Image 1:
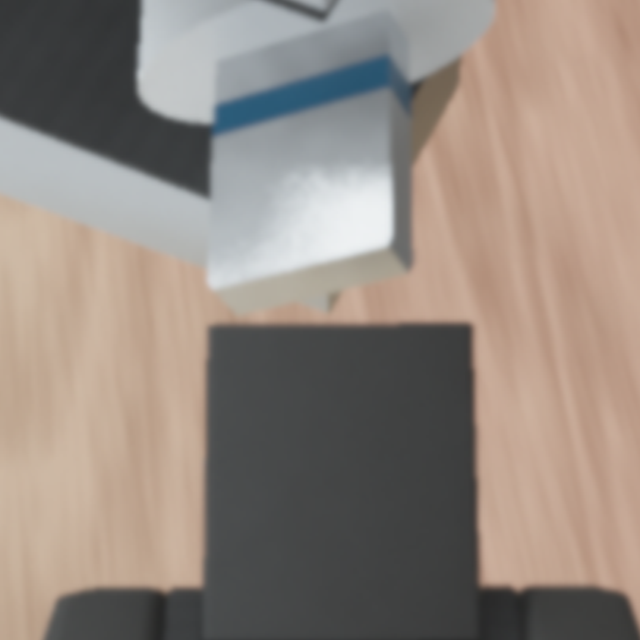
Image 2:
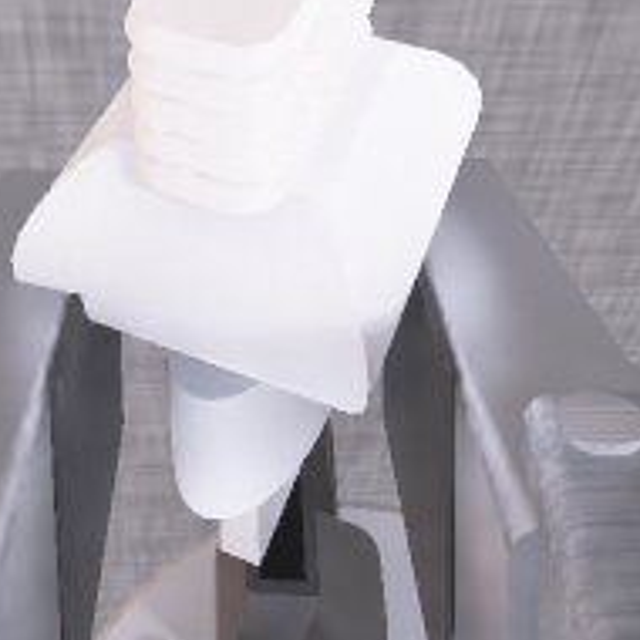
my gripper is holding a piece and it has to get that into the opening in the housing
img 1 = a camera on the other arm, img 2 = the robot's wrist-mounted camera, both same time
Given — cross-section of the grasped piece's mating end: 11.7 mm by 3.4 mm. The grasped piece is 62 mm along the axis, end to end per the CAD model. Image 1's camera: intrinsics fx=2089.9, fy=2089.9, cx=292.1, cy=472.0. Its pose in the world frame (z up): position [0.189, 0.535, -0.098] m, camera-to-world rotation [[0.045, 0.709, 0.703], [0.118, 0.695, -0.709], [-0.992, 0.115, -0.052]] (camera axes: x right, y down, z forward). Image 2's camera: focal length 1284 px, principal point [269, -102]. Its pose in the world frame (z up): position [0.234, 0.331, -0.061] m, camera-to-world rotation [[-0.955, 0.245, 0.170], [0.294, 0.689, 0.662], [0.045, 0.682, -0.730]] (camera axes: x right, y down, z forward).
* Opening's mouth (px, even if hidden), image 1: [340, 345]
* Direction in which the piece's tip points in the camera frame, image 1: [-0.01, 0.88, -0.47]
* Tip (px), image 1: [310, 281]
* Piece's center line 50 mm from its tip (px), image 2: [261, 79]
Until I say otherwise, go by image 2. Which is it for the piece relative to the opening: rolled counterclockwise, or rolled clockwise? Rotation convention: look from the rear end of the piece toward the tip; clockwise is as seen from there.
Clockwise
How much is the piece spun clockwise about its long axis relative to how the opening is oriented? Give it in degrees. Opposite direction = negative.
24
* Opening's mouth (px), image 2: [280, 512]
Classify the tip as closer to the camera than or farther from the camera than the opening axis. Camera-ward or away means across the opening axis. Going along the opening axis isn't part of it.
Closer
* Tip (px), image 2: [266, 500]
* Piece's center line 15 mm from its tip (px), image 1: [311, 76]
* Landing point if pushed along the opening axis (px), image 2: [258, 529]
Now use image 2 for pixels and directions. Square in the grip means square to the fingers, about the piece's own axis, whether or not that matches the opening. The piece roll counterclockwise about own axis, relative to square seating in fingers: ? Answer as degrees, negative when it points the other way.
-24
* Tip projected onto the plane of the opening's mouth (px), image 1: [310, 359]
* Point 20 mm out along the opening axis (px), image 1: [337, 34]
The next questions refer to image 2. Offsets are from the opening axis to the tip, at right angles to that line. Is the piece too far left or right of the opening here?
left
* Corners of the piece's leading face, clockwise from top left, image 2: [273, 439], [306, 452], [259, 565], [224, 551]
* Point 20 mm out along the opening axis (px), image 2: [319, 382]
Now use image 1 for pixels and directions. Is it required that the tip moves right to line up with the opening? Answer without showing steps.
Yes
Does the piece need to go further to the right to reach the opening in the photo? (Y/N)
Y
